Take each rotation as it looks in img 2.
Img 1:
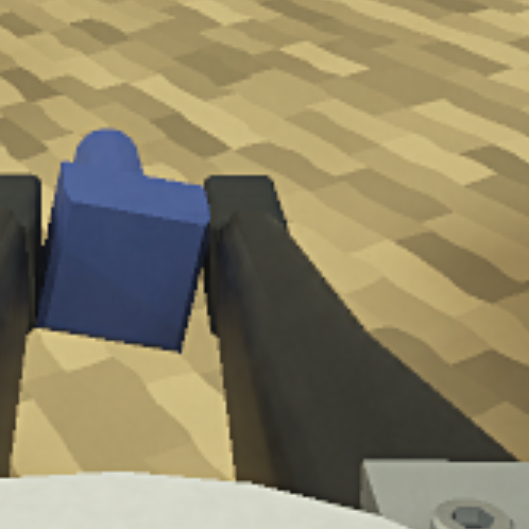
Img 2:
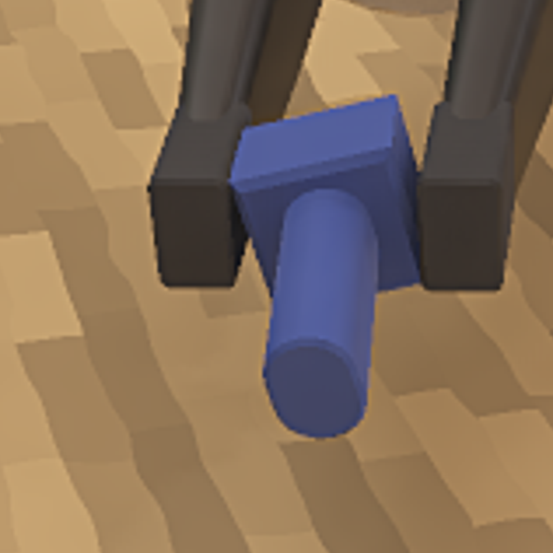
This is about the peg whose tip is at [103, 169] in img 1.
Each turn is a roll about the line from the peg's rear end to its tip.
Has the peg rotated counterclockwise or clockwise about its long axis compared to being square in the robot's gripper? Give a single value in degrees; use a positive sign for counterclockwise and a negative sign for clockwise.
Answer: +12
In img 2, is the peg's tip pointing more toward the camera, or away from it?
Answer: Toward
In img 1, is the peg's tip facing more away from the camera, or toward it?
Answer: Away
